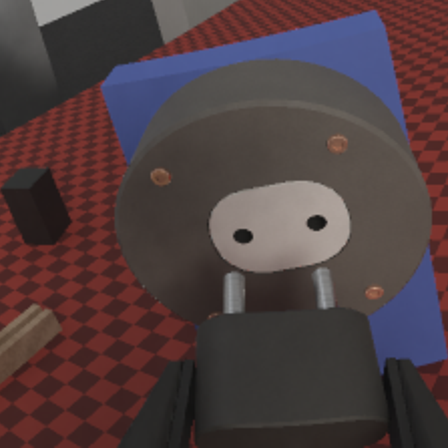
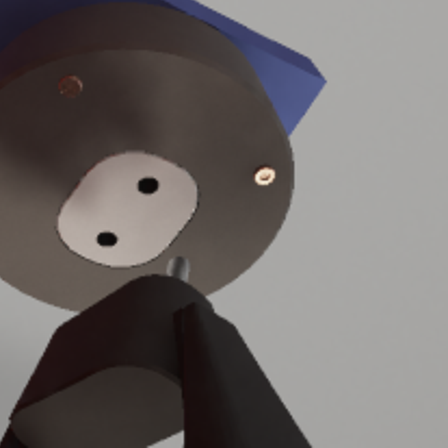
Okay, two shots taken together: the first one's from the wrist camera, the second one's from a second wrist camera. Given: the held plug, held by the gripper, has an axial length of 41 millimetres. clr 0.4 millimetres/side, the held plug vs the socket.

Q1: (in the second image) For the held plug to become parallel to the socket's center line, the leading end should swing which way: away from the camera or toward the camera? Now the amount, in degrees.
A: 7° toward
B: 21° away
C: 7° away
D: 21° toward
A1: A

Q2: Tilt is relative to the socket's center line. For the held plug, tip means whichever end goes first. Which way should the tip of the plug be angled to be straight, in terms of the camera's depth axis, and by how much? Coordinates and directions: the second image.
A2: Toward the camera, 7°

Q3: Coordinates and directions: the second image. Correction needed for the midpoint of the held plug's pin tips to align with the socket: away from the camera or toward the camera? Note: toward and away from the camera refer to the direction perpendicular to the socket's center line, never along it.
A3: Toward

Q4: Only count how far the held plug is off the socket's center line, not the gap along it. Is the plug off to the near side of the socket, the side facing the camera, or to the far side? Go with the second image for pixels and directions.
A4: far

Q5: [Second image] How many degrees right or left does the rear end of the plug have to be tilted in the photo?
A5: 12° right.

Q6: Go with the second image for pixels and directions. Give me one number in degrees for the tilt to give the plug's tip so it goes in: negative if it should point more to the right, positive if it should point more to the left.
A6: +12°

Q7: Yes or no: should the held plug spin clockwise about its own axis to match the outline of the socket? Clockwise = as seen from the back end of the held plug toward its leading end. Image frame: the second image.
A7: No

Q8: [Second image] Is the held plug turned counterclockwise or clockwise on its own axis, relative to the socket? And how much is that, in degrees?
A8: Clockwise, 14°
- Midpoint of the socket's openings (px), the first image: (279, 230)
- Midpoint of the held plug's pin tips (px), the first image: (278, 274)
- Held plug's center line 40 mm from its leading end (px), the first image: (292, 436)
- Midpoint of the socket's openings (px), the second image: (127, 213)
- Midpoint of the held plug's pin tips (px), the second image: (146, 286)
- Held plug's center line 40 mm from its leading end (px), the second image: (101, 417)
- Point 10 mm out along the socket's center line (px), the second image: (128, 238)
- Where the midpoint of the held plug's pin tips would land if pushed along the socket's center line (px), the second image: (141, 222)
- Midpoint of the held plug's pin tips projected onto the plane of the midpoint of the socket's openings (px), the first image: (278, 216)

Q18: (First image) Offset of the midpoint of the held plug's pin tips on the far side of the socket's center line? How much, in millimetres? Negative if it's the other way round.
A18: -5
